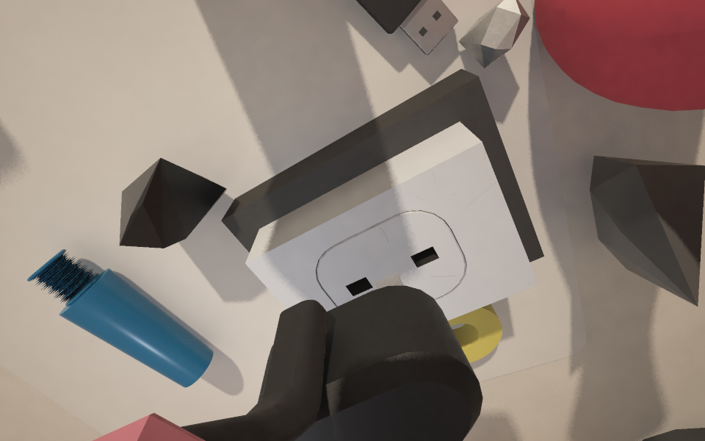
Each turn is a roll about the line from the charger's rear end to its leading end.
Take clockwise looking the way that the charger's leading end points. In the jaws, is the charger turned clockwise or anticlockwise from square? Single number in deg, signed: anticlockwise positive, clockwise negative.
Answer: -8.7
